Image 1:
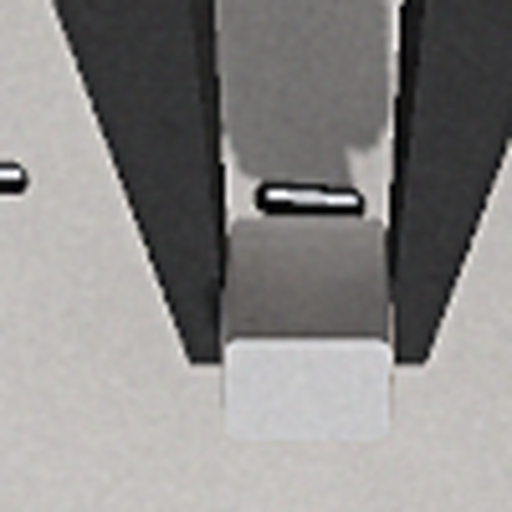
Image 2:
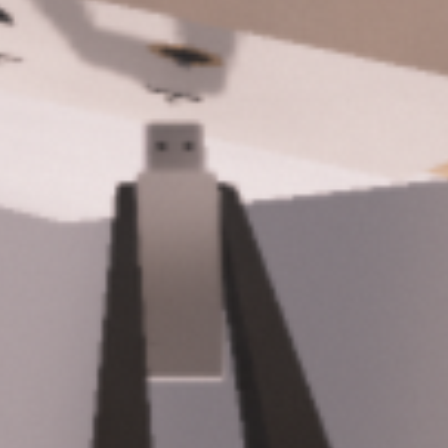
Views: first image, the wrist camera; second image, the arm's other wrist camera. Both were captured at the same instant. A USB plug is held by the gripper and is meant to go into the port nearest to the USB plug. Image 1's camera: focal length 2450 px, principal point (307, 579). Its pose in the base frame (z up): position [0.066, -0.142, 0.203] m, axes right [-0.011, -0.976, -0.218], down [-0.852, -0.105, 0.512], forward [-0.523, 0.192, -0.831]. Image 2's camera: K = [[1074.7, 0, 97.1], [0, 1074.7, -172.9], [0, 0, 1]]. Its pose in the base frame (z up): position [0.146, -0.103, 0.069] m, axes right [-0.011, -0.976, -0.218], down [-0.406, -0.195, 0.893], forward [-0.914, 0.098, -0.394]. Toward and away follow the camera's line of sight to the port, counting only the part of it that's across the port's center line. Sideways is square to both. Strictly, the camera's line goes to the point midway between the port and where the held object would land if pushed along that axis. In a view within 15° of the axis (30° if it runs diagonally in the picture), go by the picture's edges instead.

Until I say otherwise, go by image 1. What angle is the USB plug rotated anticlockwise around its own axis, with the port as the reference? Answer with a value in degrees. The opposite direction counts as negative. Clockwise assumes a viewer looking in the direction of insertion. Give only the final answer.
0
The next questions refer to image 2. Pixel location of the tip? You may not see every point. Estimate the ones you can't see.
(173, 123)
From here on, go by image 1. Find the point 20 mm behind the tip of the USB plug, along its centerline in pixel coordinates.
(307, 327)
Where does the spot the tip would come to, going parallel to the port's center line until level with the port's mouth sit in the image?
(318, 211)
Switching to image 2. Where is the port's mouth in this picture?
(174, 94)
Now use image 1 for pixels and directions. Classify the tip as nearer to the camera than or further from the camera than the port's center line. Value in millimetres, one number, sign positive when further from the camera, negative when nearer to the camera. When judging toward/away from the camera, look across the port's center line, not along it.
0
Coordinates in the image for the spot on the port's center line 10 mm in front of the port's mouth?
(278, 257)
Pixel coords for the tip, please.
(307, 231)
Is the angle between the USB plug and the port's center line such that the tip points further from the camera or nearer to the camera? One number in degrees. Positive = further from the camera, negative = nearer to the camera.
11
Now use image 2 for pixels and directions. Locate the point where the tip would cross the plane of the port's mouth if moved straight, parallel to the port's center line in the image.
(178, 96)
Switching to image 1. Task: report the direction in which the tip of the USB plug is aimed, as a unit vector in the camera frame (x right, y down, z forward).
[0.00, -0.44, 0.90]
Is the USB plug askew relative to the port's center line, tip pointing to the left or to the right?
left
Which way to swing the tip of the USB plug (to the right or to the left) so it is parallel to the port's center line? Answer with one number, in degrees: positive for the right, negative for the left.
9
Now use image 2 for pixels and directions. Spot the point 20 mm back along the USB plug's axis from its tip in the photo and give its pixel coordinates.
(179, 281)
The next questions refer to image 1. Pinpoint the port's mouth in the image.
(309, 201)
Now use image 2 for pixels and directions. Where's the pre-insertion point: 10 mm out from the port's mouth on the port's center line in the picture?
(159, 168)
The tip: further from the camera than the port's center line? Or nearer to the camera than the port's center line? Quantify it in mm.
further, 1 mm
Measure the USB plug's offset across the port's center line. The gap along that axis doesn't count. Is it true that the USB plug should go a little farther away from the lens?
No
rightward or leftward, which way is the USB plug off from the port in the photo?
rightward
